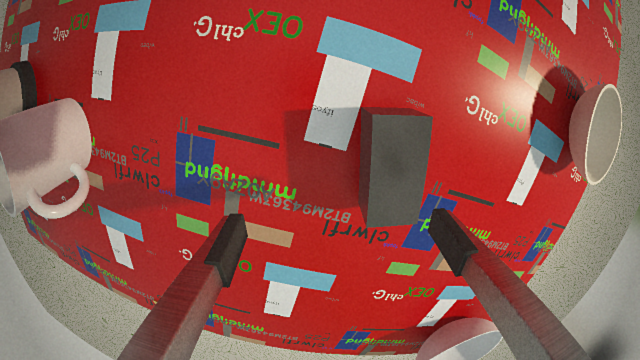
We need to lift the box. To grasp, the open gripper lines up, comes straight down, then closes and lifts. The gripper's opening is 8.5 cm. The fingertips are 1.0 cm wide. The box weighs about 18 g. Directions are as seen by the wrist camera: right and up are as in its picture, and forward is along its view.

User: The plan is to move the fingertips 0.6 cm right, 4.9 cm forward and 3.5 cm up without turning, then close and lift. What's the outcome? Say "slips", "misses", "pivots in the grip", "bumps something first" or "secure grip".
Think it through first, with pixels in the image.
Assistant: Open fingertips: (277, 157) and (405, 156)
Their height above the table: 0.4 cm
Way in: a finger hits the box at (424, 162).
Answer: bumps something first
